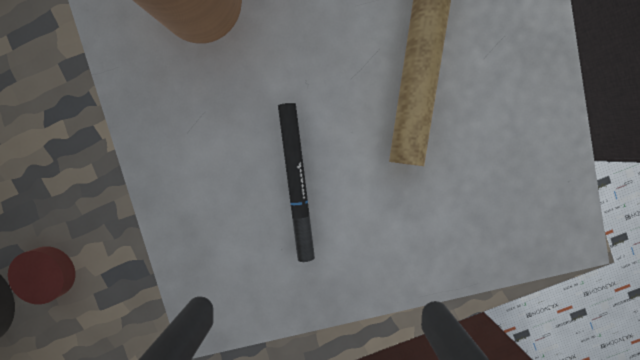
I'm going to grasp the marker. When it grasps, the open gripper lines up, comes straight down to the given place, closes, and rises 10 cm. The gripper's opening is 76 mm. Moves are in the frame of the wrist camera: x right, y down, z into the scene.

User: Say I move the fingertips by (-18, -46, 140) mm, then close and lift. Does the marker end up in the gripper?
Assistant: No

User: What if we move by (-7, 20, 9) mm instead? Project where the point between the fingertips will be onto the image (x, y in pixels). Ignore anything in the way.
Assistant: (300, 351)

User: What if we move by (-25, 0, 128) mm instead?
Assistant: (288, 240)

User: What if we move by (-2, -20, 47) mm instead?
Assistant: (315, 234)

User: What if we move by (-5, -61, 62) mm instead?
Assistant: (310, 160)
